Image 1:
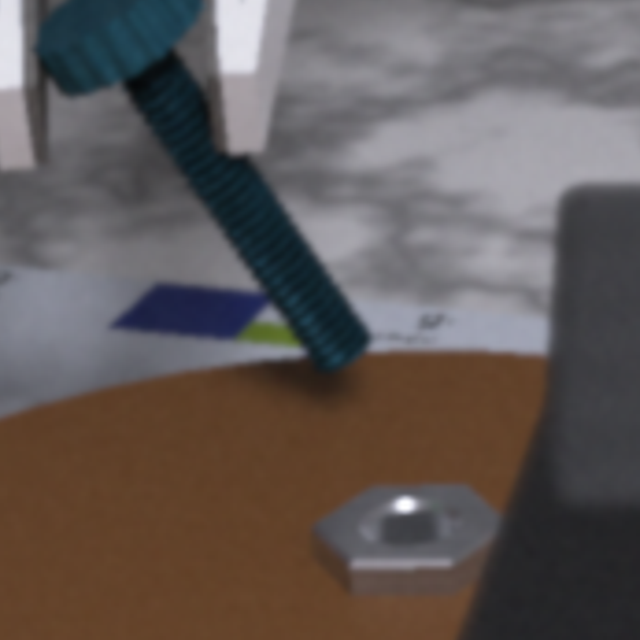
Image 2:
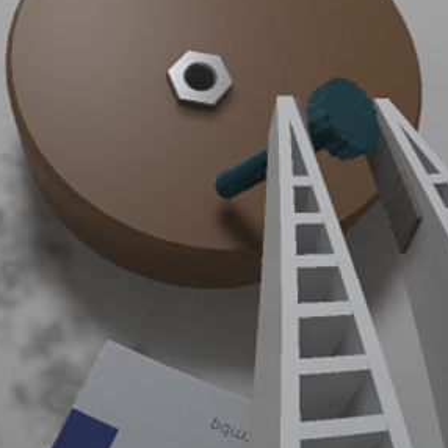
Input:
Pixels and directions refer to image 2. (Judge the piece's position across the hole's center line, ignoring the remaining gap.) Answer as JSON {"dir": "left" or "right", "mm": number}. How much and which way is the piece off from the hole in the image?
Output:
{"dir": "right", "mm": 12.4}

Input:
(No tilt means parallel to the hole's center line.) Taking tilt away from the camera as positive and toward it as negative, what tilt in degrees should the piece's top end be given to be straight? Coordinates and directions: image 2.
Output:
-9°

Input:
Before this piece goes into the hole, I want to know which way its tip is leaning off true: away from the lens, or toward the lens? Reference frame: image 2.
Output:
Toward the lens

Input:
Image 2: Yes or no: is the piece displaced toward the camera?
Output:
Yes

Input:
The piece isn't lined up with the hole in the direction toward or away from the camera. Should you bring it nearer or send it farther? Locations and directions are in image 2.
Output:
Farther

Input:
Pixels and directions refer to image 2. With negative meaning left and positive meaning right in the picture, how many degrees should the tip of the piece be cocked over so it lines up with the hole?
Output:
26°
